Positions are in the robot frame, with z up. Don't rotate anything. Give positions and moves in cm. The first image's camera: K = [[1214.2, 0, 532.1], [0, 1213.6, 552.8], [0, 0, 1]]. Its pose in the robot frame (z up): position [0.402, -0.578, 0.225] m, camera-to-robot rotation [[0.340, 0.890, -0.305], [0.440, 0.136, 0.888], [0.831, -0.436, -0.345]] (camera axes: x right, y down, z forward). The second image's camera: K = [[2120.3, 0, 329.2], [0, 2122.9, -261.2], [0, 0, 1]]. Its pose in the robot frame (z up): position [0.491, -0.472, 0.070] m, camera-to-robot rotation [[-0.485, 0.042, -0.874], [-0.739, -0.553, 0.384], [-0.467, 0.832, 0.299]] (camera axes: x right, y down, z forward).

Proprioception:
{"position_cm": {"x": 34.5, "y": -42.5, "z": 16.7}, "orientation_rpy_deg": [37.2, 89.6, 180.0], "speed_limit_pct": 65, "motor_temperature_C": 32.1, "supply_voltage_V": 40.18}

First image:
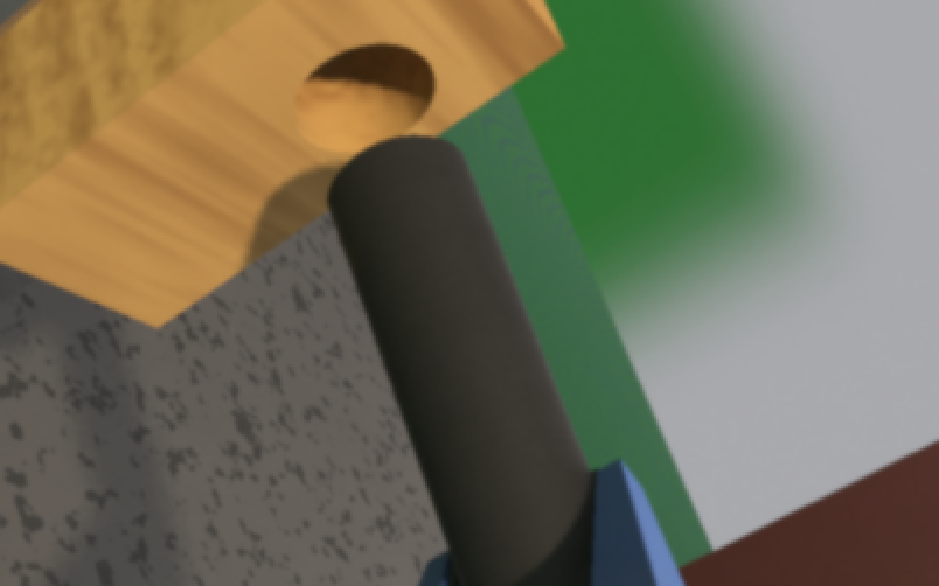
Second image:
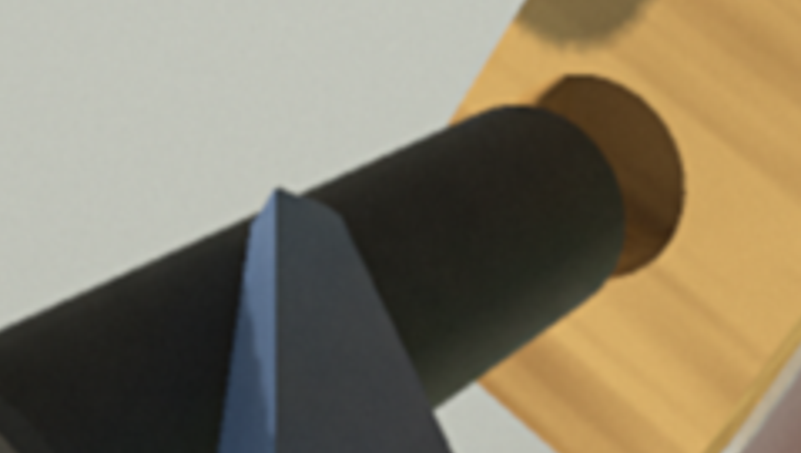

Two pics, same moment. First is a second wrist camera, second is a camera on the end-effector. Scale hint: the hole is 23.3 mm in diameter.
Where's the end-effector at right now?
{"x": 34.5, "y": -42.5, "z": 16.7}
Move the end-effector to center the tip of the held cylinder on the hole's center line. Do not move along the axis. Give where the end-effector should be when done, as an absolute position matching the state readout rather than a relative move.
{"x": 34.5, "y": -42.5, "z": 16.7}
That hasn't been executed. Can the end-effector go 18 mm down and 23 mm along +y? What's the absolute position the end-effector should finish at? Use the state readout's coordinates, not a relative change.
{"x": 34.5, "y": -40.2, "z": 14.9}
